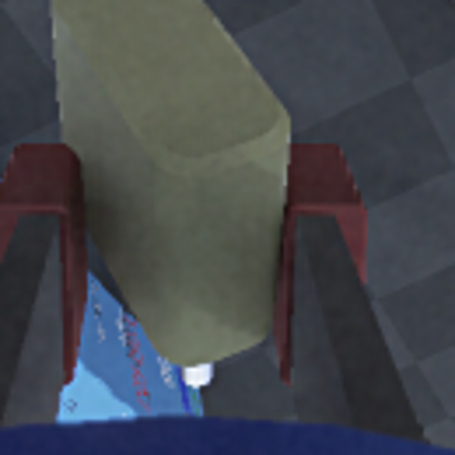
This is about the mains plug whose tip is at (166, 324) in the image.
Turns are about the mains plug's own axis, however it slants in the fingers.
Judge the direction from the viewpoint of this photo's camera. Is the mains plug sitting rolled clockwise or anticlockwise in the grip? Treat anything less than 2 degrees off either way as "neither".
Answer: anticlockwise

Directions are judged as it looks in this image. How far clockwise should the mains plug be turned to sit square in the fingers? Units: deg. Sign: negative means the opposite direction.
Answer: 25
